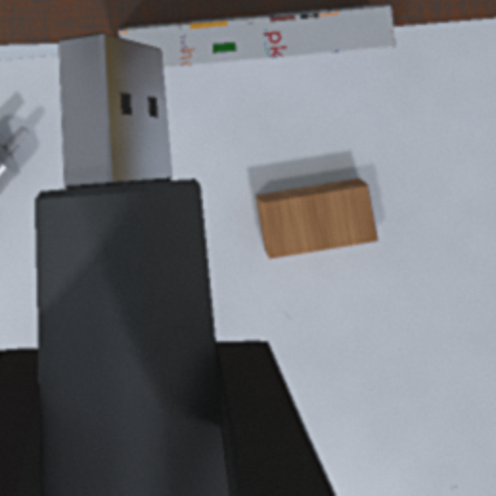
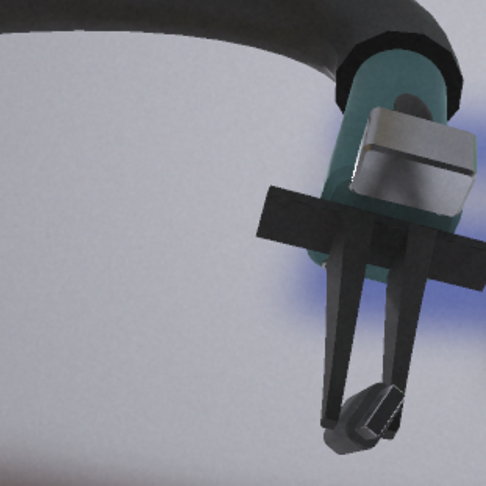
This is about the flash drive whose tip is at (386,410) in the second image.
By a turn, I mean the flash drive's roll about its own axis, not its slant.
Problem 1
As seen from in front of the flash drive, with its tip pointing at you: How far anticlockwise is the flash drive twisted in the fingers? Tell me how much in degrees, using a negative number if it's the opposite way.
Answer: -26.1
